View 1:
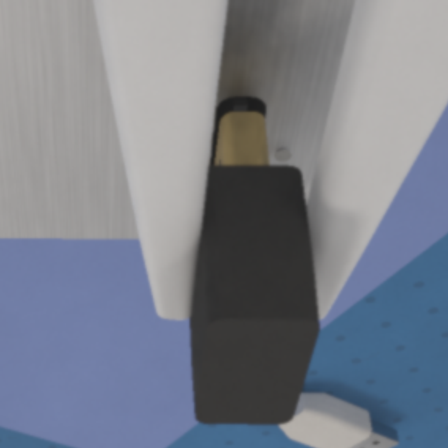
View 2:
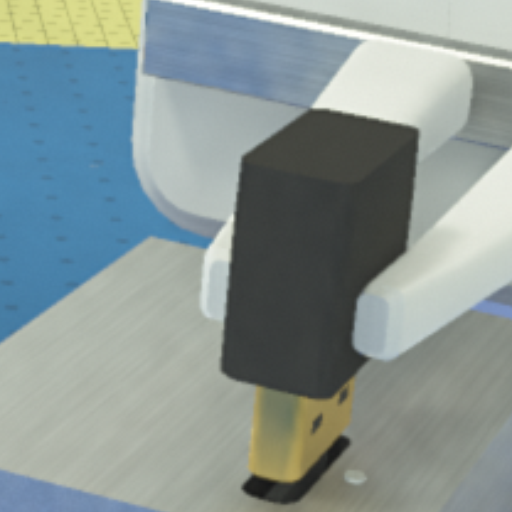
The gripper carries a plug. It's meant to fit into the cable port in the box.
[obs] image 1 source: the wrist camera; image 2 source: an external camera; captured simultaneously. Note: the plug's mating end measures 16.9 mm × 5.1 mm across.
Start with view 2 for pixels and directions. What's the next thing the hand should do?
It's lined up and straight, so push it straight in.
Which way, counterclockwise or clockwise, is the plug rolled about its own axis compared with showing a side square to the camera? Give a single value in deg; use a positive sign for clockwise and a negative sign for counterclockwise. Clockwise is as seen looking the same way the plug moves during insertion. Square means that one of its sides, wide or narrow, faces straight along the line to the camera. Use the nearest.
18
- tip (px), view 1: [236, 164]
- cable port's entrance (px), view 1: [235, 153]
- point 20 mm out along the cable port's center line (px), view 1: [246, 285]
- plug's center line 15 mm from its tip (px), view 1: [244, 263]
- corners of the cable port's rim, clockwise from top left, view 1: [217, 96], [269, 96], [250, 203], [204, 203]
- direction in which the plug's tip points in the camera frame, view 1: [0.01, -0.84, 0.55]
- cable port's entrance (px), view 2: [297, 464]
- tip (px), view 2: [300, 446]
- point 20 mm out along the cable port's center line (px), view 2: [319, 267]
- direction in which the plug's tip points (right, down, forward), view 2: [-0.10, 0.90, 0.43]
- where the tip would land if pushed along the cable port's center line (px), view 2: [298, 464]
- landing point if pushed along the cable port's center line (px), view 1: [235, 152]
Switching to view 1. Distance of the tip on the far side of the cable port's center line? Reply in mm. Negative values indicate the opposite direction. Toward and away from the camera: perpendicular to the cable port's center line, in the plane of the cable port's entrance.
-0.1
